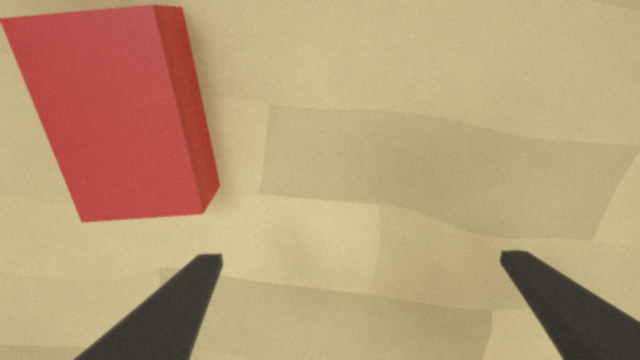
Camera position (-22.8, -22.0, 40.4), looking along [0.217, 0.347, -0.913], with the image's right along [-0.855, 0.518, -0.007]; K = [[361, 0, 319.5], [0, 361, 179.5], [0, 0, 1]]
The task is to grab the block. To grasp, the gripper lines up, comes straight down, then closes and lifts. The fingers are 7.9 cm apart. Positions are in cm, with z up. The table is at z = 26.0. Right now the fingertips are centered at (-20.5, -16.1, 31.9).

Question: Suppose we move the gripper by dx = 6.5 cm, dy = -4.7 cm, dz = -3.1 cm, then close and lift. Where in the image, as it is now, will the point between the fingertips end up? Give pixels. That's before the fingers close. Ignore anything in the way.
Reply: (130, 187)

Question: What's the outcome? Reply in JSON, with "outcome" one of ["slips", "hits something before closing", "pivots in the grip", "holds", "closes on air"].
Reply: {"outcome": "closes on air"}

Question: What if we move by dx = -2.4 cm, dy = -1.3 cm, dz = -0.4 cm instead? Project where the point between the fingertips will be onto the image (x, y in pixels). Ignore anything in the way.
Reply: (413, 176)

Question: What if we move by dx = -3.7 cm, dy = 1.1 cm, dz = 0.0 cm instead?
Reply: (499, 227)
